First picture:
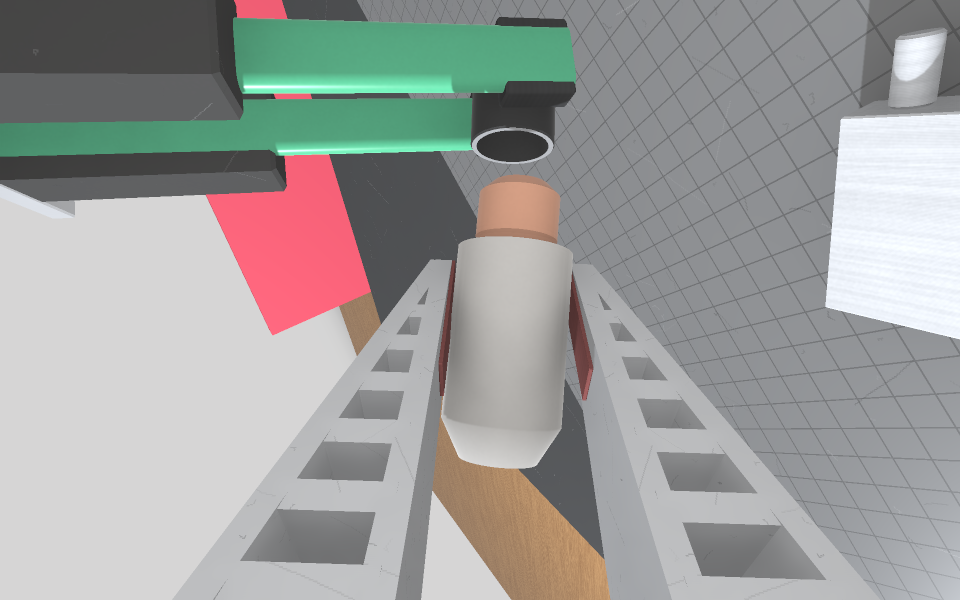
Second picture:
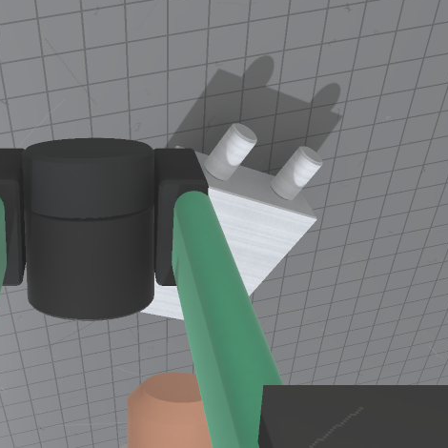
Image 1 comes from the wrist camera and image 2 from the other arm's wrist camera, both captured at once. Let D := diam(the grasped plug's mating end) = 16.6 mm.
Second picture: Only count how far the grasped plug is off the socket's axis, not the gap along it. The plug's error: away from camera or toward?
Toward the camera.
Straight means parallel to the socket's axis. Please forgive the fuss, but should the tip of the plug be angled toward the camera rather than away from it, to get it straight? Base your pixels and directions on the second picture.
Yes
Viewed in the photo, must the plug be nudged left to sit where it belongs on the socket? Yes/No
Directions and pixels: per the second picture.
Yes
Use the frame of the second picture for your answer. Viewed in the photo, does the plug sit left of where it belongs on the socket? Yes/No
No
